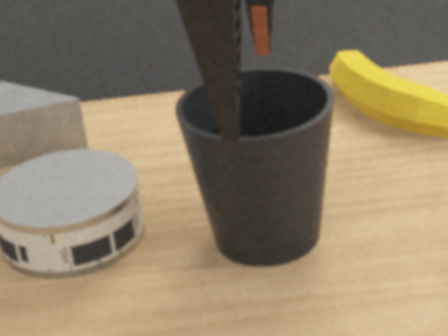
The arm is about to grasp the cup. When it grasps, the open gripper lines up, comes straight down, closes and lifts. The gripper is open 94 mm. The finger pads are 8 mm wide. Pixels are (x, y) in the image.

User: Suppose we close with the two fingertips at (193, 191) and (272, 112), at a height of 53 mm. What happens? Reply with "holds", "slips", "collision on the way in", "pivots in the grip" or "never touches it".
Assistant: holds
